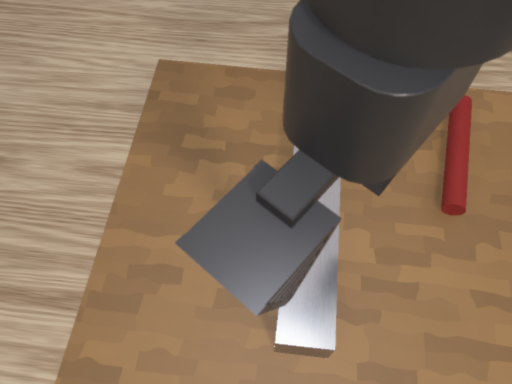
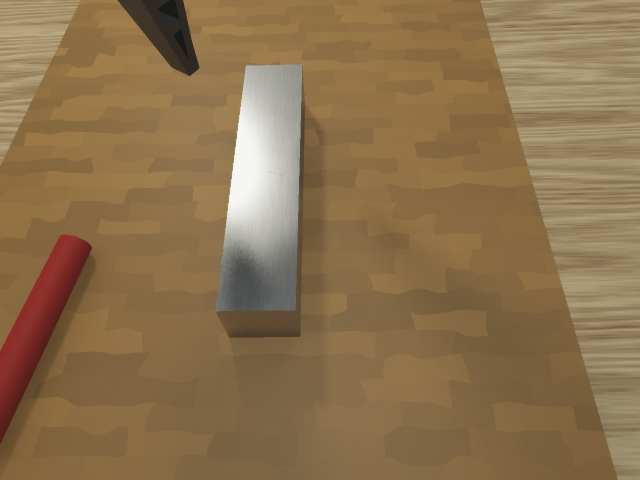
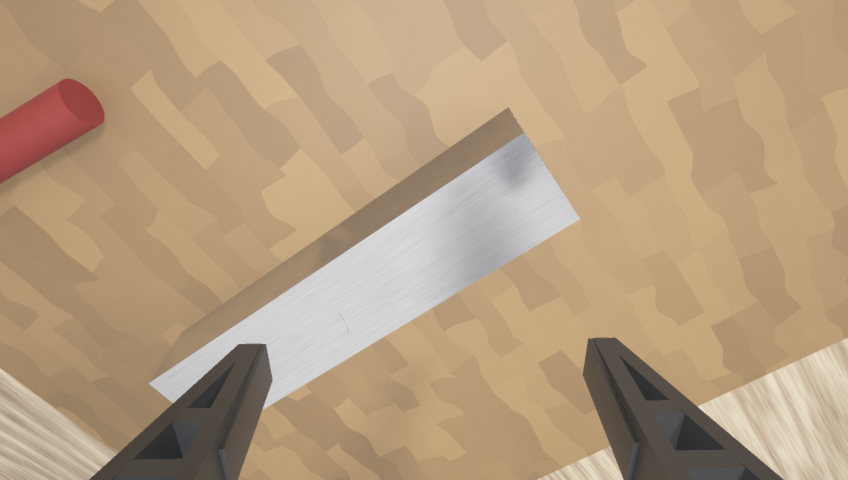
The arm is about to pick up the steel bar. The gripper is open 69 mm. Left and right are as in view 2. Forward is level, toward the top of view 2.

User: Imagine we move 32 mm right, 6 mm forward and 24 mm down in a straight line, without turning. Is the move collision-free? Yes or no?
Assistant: Yes
